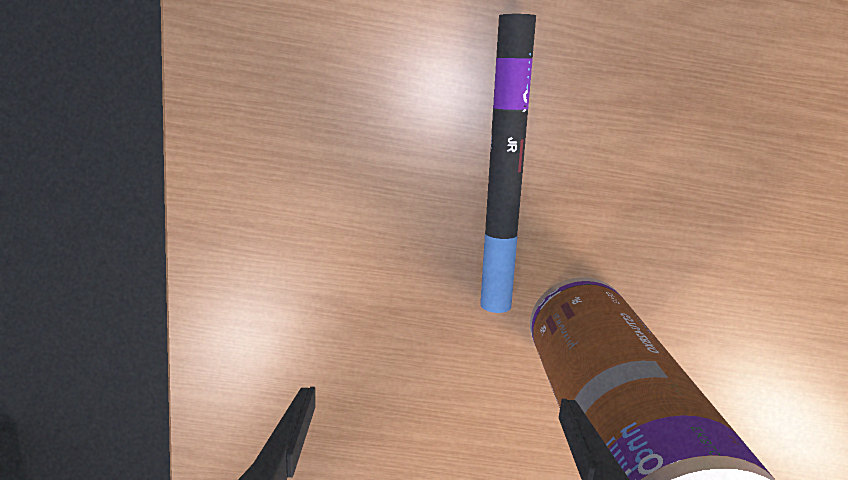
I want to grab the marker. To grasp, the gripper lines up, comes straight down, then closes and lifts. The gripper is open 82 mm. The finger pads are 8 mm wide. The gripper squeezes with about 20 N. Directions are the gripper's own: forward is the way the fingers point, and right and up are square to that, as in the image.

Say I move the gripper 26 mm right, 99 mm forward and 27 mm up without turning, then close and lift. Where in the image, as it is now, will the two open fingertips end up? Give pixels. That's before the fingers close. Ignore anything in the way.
(406, 230) and (568, 239)

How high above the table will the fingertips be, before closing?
7 mm

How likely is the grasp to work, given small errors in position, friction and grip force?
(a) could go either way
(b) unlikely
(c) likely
c

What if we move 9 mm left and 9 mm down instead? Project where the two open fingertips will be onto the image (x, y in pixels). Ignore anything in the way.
(288, 416) and (528, 428)

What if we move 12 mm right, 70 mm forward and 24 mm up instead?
(372, 255) and (554, 264)
